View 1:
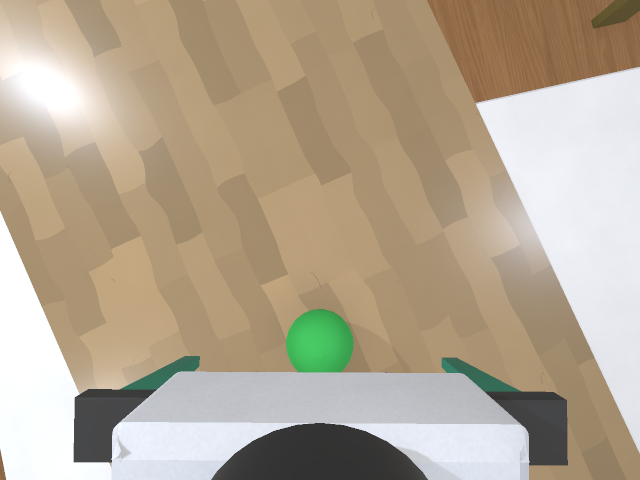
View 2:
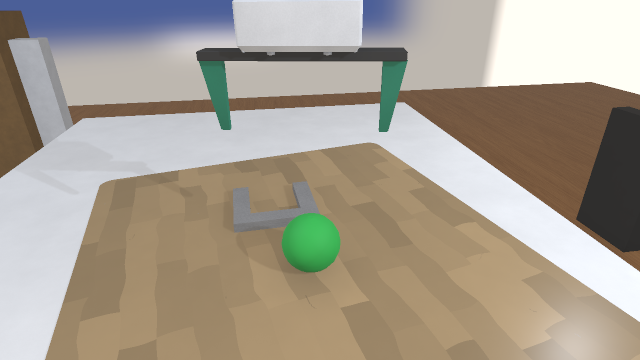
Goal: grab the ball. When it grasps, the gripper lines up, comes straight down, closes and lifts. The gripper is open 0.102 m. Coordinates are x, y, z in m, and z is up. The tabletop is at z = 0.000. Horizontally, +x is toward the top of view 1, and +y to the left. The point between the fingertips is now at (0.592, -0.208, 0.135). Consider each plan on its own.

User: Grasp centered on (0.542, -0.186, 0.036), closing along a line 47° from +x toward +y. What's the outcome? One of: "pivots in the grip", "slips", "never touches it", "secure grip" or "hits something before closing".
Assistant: never touches it

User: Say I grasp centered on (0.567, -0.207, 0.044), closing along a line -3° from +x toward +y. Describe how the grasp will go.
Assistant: It slips out of the fingers as they lift.

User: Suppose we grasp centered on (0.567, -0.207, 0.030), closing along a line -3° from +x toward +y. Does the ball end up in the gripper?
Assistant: Yes.

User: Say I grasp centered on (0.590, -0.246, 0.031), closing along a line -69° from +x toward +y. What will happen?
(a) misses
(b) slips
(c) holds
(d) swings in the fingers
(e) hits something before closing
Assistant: e

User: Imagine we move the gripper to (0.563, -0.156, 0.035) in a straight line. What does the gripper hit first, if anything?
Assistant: The ball

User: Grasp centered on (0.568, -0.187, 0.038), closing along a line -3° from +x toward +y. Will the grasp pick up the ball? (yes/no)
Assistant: no

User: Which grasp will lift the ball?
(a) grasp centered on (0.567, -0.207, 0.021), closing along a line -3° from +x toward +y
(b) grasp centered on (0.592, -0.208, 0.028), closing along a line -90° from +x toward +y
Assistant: (a)

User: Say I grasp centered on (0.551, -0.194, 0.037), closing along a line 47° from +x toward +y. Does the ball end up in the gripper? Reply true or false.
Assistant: false
